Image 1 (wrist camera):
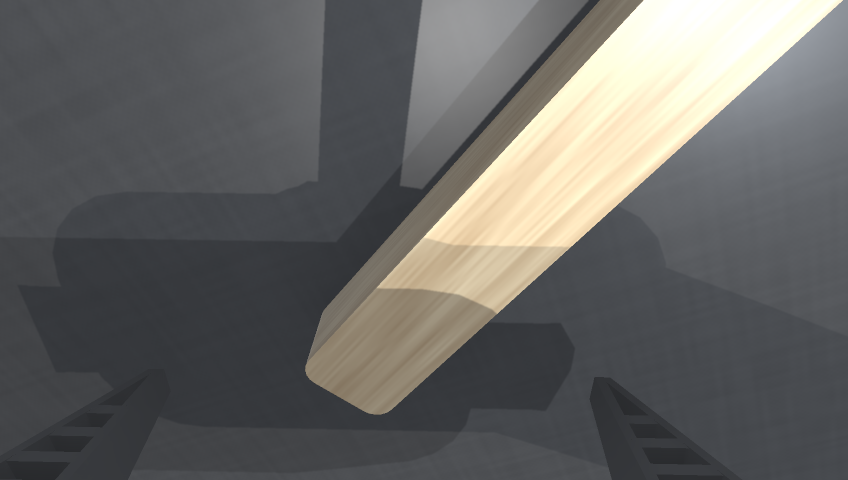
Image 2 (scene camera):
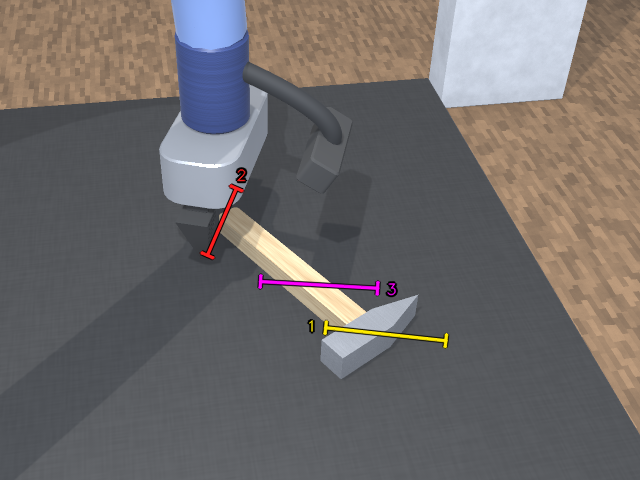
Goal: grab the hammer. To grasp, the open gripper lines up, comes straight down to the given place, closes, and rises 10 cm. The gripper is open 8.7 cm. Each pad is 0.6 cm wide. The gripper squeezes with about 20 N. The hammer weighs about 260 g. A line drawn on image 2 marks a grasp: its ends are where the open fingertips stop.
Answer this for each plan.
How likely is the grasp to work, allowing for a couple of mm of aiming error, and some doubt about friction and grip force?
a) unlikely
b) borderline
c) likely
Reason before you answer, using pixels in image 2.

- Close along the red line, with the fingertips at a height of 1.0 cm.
Open fingertips: (207, 255) and (236, 188)
Way in: clear.
The fingers overlap it by 0.6 cm from their tips.
They meet a corner or a slope.
That's too steep for friction to hold.
Answer: a
